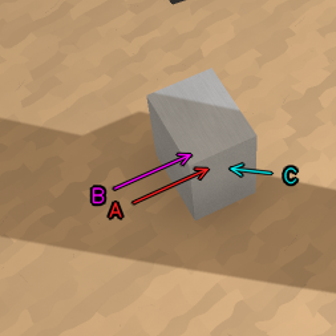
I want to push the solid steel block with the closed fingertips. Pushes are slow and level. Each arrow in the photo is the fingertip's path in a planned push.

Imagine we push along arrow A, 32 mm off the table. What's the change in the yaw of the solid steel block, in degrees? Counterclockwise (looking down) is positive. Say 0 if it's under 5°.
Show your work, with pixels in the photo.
The push goes from (133, 202) to (207, 169).
In the photo, it goes mostly right.
The center of mass is at (203, 145).
The push's line passes below the center of mass.
Pushing right, below the center of mass, turns it counterclockwise.
Answer: 20
